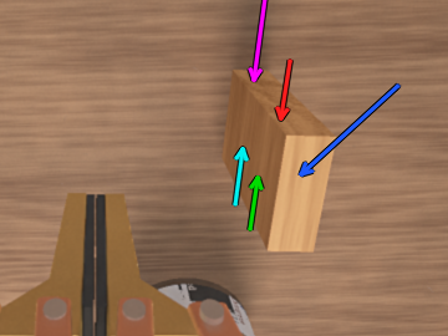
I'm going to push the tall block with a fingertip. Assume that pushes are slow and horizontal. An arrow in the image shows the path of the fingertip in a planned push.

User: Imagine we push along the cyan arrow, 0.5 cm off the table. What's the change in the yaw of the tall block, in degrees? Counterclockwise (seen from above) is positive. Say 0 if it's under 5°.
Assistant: 0
